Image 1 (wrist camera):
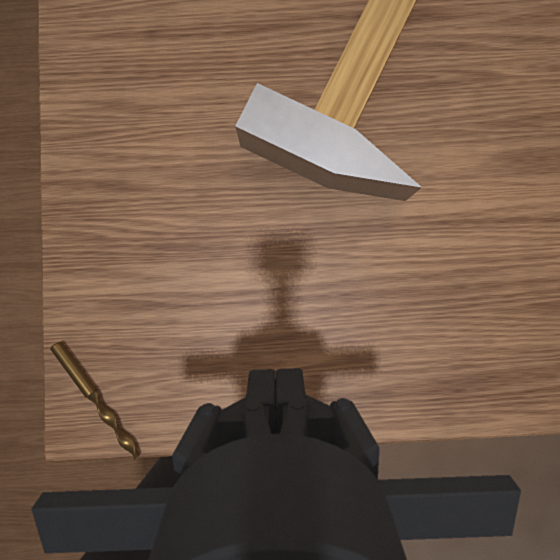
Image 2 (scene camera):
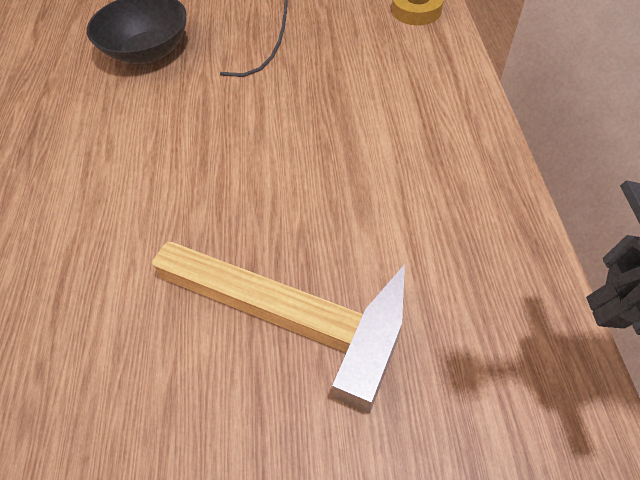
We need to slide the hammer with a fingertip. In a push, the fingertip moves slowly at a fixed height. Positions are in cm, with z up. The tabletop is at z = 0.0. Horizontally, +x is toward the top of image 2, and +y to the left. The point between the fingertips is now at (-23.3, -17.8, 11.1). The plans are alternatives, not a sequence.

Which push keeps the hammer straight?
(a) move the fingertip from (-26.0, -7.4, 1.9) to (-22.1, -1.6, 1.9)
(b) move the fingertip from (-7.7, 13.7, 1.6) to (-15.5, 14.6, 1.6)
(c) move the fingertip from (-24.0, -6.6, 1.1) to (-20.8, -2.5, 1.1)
(c)

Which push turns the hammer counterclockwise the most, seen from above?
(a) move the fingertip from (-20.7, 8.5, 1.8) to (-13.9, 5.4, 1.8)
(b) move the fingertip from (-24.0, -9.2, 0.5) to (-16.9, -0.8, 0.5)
(b)
